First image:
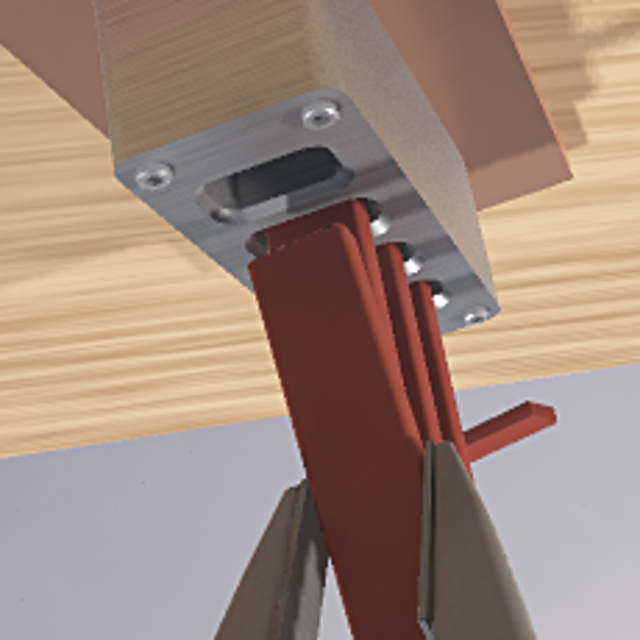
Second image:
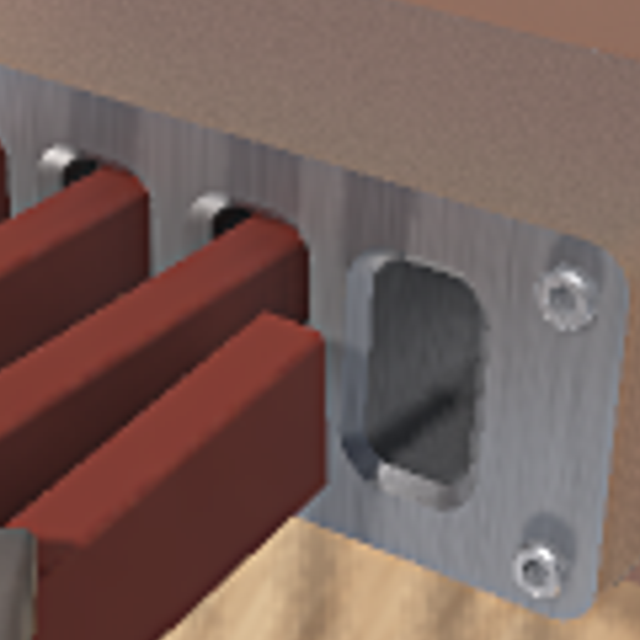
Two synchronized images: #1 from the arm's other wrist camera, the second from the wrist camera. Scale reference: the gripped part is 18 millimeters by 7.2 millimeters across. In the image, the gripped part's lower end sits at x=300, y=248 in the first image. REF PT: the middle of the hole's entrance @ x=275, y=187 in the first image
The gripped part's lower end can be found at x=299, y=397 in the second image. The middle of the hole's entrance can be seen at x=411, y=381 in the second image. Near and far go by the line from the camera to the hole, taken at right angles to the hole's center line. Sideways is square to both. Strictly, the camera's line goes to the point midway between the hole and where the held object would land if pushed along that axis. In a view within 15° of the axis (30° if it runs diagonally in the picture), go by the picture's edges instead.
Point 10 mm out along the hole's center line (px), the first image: x=284, y=238
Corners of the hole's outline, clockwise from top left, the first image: x=197, y=193, x=323, y=148, x=350, y=181, x=230, y=223
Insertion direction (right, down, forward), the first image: [-0.21, -0.91, 0.37]
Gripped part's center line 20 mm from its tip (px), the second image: x=170, y=510
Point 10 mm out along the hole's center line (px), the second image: x=353, y=426
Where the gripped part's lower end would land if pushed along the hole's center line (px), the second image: x=349, y=360
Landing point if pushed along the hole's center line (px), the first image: x=292, y=204
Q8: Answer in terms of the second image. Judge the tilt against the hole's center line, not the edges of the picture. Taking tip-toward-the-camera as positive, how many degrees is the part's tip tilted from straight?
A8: 4 degrees
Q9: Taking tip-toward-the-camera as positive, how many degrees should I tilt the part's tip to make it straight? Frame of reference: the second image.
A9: -4 degrees
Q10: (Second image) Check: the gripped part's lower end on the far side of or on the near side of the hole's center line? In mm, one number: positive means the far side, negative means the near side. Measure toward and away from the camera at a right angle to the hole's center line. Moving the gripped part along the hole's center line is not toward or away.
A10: 4.6
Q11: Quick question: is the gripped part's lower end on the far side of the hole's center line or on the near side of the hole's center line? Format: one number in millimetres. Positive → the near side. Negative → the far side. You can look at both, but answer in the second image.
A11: -4.6
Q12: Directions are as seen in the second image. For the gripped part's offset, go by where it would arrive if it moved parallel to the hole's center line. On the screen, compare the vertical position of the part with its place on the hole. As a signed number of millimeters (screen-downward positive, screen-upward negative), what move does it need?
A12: +5.1 mm
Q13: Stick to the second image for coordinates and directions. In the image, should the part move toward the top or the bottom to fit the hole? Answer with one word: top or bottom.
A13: bottom
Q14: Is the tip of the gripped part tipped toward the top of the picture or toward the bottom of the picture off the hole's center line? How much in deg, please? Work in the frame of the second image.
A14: 4° up
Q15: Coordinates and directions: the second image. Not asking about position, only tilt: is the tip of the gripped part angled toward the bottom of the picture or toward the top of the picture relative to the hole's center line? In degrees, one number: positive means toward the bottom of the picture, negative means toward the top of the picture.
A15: -4
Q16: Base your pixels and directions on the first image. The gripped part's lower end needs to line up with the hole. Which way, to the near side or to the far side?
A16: Near side
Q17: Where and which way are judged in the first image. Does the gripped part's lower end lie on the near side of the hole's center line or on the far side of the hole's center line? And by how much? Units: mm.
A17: 6.5 mm to the far side
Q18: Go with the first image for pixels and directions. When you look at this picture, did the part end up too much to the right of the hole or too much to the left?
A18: right
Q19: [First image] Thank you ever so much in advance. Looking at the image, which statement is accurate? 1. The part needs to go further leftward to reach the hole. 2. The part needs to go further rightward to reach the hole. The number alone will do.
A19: 1
